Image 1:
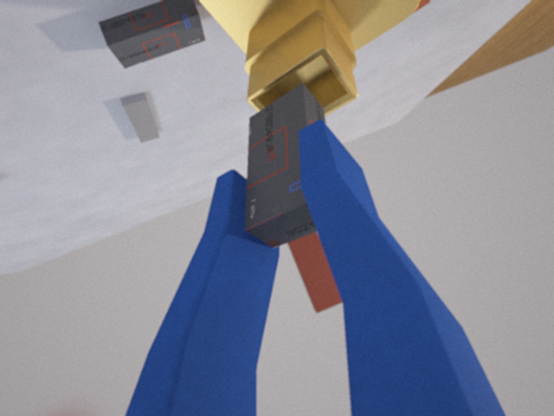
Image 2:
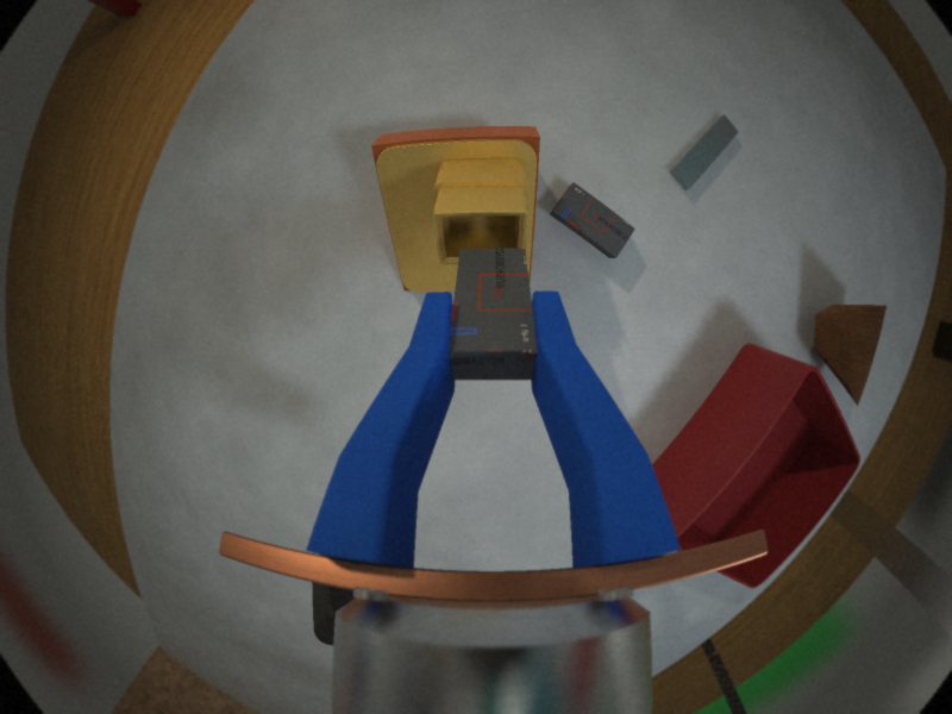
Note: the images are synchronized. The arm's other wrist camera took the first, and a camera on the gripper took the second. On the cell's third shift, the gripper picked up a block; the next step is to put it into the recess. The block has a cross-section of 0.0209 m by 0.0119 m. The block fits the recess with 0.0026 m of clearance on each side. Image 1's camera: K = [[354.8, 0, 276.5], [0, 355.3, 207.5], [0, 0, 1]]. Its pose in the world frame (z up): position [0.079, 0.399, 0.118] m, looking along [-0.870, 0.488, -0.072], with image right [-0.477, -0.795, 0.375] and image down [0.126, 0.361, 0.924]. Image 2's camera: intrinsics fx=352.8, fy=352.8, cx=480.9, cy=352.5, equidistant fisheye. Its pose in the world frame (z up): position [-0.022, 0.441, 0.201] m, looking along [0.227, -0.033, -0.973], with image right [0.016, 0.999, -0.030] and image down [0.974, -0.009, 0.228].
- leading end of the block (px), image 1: [286, 112]
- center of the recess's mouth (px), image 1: [301, 98]
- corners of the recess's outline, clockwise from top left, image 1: [256, 100], [321, 57], [348, 96], [285, 132]
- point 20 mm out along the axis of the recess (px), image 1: [303, 138]
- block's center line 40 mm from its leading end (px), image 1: [291, 215]
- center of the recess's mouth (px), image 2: [480, 239]
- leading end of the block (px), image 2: [492, 262]
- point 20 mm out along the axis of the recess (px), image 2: [480, 276]
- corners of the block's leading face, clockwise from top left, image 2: [460, 248], [524, 248], [523, 276], [462, 277]
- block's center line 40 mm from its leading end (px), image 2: [492, 355]
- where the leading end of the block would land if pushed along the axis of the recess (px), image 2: [492, 248]
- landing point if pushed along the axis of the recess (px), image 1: [286, 96]
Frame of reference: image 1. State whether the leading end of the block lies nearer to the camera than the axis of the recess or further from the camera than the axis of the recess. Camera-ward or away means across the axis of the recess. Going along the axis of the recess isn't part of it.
nearer
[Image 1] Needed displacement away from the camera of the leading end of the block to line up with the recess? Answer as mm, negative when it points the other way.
1
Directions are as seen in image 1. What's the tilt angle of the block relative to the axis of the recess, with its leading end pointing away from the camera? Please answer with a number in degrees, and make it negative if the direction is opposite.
-1.8
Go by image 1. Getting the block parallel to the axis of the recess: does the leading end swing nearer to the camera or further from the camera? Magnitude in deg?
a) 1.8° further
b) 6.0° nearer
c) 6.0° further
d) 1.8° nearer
a
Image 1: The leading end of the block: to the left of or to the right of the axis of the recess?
left
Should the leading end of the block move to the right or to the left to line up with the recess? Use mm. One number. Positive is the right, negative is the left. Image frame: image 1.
5
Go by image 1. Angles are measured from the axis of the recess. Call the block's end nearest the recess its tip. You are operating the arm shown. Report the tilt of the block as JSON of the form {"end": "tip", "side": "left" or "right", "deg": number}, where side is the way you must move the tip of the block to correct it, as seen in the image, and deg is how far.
{"end": "tip", "side": "right", "deg": 1.7}
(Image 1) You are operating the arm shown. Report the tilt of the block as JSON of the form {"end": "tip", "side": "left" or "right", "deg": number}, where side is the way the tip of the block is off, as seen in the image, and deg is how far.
{"end": "tip", "side": "left", "deg": 1.7}
